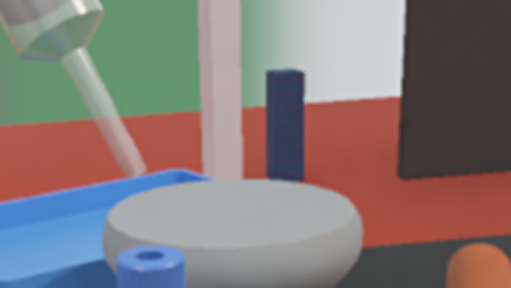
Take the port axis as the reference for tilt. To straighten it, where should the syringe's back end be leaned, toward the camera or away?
It should be leaned toward the camera.

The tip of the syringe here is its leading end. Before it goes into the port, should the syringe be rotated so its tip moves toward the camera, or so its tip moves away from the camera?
It should be rotated so its tip moves away from the camera.

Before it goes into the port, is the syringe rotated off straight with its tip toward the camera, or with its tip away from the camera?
It's rotated with its tip toward the camera.

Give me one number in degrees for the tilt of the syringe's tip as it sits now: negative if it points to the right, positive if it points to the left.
-25°

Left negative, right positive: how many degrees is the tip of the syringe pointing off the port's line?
25°

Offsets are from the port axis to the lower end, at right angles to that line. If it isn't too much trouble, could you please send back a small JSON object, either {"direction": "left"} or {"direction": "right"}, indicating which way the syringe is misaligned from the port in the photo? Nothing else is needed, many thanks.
{"direction": "left"}

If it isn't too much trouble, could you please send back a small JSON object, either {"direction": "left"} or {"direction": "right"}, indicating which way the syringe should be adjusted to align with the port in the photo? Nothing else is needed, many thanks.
{"direction": "right"}

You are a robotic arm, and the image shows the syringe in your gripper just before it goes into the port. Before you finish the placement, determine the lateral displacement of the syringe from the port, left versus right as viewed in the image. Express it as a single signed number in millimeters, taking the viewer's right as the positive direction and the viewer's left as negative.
-1.2 mm
